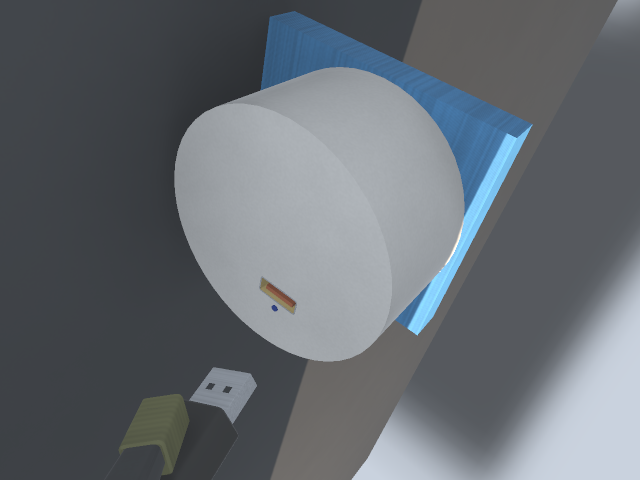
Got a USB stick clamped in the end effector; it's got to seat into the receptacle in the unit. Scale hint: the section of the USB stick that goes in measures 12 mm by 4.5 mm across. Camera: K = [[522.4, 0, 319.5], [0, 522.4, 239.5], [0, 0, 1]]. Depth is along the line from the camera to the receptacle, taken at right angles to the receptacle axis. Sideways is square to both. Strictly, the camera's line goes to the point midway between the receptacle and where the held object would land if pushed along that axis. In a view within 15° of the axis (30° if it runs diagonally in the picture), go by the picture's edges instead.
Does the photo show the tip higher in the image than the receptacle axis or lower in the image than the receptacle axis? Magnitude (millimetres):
9.1 mm lower
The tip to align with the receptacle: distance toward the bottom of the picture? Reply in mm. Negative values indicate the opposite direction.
-9.1
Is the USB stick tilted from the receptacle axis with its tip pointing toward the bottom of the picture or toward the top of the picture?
up
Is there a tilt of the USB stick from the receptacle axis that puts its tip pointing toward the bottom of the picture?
no
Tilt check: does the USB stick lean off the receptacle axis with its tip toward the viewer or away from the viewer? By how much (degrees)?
1.8° away
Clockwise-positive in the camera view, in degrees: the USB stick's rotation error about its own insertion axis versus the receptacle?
-29.5°
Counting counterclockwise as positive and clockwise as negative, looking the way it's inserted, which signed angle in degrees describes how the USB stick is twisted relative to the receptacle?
29.5°
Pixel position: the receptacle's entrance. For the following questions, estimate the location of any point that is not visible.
[277, 295]
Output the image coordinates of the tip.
[235, 375]
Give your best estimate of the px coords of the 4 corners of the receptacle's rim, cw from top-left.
[262, 277], [296, 302], [293, 314], [260, 289]
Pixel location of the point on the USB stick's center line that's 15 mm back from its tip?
[200, 426]
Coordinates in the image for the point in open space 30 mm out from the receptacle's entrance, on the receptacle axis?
[194, 360]
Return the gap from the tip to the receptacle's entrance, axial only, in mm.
23.2
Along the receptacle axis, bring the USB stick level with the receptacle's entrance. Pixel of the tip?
[294, 324]
